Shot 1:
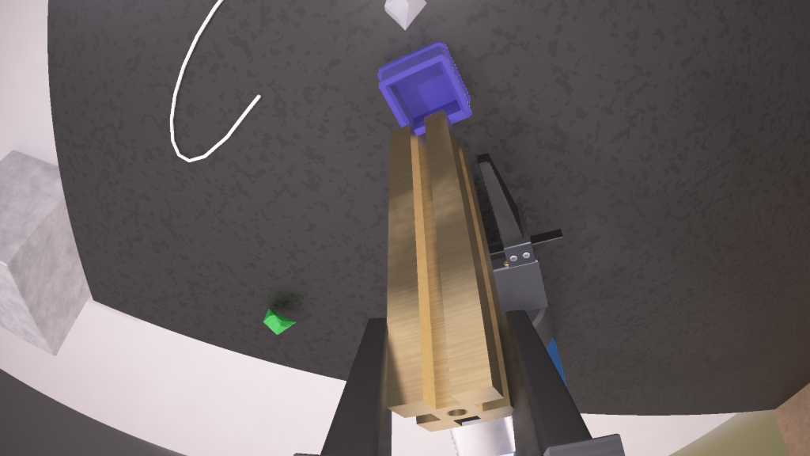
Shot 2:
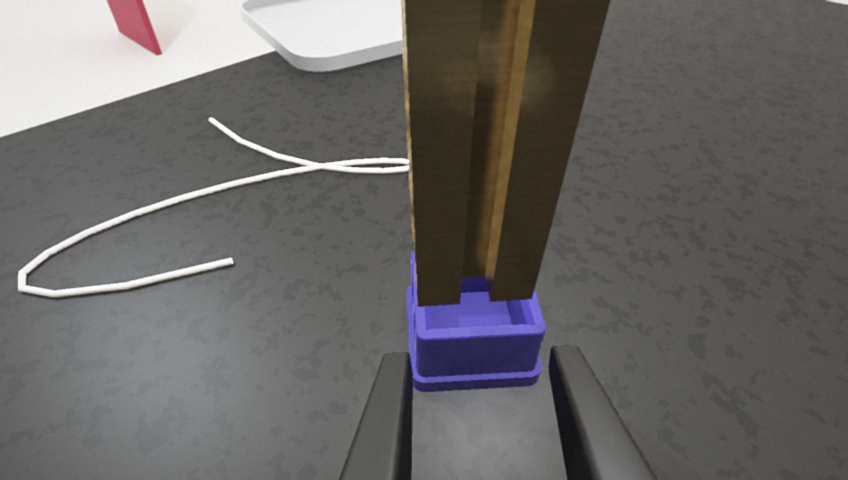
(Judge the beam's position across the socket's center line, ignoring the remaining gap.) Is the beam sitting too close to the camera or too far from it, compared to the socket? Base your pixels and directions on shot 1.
Too far
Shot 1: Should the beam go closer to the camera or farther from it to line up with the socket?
Closer
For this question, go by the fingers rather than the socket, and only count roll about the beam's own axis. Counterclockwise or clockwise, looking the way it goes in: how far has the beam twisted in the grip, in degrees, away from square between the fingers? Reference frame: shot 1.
counterclockwise, 23 degrees
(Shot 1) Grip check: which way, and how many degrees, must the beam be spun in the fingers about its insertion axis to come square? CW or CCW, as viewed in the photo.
CW 23°
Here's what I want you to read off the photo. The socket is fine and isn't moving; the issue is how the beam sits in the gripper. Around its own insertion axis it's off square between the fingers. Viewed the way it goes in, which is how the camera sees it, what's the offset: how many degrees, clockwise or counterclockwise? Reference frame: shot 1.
23 degrees counterclockwise
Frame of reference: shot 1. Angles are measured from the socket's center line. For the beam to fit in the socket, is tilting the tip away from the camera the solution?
Yes
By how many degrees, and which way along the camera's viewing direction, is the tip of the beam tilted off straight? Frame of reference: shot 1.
6° toward the camera
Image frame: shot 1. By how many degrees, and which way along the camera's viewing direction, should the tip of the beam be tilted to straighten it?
6° away from the camera
